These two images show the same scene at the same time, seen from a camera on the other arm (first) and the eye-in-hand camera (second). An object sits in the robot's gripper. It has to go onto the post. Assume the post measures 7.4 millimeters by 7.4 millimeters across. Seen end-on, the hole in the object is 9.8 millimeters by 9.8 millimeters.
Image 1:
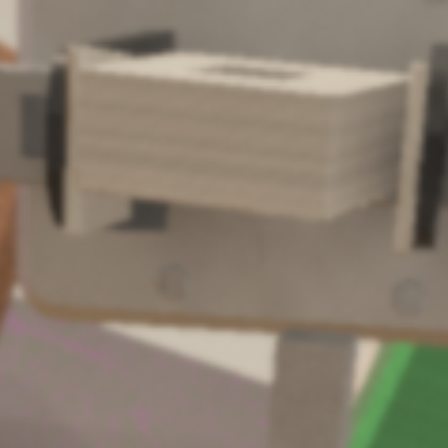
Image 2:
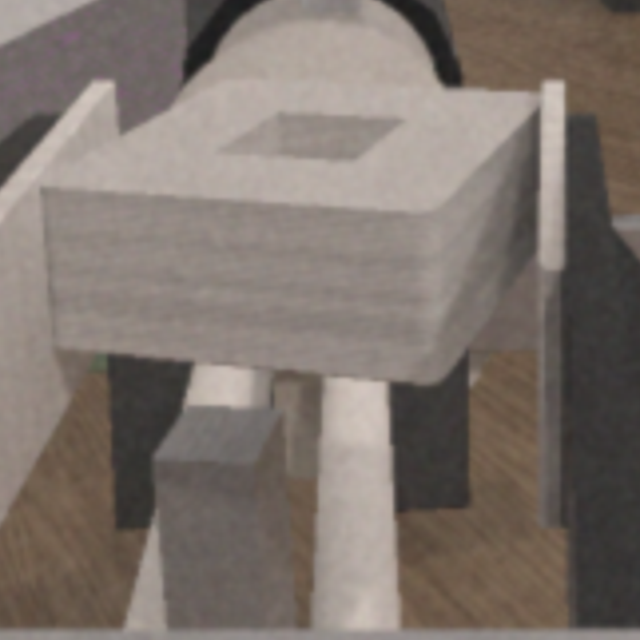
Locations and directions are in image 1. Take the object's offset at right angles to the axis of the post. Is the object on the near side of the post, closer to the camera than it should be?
No
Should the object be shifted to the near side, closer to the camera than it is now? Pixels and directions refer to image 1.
Yes
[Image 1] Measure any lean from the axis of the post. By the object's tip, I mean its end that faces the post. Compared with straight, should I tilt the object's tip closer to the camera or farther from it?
Closer to the camera.
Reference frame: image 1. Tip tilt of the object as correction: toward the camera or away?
As correction, the tip should be tilted 3.2° toward the camera.
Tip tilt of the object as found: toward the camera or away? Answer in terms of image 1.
As found, the tip is tilted 3.2° away from the camera.
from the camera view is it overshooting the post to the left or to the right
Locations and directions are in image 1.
to the left
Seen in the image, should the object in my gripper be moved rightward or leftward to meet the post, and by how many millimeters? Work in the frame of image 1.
Rightward, 8.4 mm
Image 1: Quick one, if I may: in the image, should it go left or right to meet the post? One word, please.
right
